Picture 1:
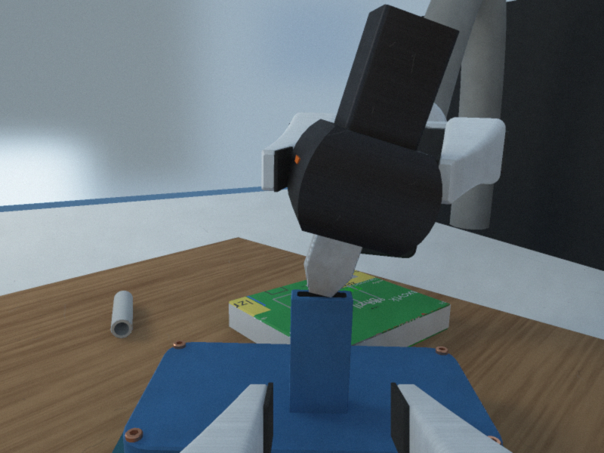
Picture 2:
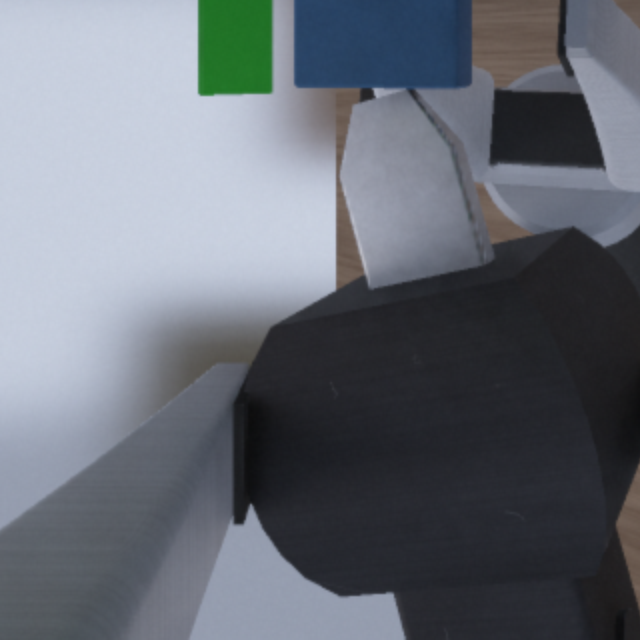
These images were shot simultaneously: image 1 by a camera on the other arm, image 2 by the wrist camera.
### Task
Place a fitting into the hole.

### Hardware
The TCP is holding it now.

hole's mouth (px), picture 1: (321, 294)
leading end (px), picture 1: (320, 293)
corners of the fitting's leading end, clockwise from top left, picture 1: (308, 289), (330, 295), (331, 297), (309, 292)
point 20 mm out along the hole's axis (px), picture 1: (323, 241)
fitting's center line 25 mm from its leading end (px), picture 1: (342, 229)
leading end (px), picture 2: (383, 96)
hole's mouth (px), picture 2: (383, 87)
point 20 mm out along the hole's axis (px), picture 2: (383, 237)
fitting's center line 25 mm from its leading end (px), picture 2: (432, 277)
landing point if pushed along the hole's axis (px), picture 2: (383, 86)
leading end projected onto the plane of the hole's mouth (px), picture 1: (319, 297)
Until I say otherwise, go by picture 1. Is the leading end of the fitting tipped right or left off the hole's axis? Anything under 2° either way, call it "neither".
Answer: left
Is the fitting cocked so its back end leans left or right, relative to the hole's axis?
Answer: right
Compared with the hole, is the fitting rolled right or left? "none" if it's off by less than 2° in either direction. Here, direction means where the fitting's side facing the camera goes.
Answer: right
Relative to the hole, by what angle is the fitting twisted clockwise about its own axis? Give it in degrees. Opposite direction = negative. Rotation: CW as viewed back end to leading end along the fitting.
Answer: -7
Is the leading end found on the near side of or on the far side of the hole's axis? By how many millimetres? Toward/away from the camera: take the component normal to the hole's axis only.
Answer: 2.7 mm to the near side
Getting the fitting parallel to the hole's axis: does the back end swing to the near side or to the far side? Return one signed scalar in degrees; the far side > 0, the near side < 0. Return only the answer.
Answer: -1
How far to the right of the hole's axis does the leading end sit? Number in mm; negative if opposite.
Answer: -0.7
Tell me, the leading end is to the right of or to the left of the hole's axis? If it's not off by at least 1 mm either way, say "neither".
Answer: neither
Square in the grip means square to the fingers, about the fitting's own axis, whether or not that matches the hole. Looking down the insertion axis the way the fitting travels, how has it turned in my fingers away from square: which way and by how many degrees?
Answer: Counterclockwise, 23 degrees
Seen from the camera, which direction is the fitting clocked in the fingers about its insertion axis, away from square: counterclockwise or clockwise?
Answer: counterclockwise
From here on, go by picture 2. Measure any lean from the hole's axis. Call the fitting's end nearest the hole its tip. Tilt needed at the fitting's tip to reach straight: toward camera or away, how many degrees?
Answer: Toward, 5°
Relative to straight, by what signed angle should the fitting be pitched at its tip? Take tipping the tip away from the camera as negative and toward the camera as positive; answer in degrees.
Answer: +5°
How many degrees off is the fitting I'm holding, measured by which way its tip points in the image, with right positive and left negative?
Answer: -15°
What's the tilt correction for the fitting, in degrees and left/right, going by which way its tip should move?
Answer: 15° right
